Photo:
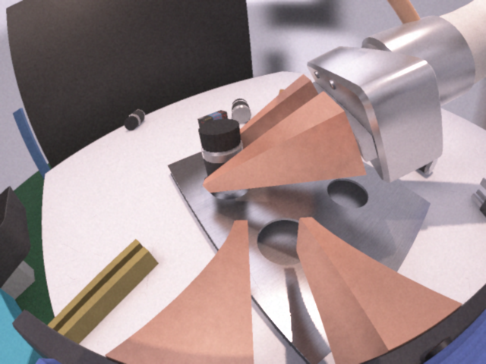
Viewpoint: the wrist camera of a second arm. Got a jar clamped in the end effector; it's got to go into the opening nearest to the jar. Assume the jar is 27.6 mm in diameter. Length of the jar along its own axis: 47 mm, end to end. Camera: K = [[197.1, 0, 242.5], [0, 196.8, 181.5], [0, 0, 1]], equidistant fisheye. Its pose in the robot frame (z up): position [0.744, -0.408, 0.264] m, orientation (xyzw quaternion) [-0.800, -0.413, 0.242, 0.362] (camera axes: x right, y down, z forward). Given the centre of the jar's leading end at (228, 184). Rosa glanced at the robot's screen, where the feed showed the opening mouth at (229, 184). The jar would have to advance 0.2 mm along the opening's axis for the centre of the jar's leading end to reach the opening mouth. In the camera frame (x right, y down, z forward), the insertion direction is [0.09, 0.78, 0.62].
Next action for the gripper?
It's lined up and straight, so guide it straight in.

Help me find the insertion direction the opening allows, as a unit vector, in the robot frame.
[0.00, 0.00, -1.00]

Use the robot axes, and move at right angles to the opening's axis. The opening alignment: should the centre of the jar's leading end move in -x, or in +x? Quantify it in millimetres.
+x, 1 mm

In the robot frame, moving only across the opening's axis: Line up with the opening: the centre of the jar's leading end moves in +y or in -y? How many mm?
+y, 1 mm

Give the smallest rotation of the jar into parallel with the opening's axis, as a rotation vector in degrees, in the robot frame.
[0, 0, 0]

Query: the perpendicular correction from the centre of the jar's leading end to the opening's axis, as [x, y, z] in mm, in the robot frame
[0.8, 0.9, 0.0]
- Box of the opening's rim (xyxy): [208, 171, 251, 199]
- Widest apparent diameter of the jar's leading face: 31 px
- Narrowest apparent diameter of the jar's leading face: 19 px
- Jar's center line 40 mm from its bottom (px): (220, 136)
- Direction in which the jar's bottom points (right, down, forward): [0.09, 0.78, 0.62]
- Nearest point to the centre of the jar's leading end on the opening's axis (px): (229, 184)
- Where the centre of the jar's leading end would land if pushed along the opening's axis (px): (228, 184)
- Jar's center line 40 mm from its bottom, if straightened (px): (220, 136)
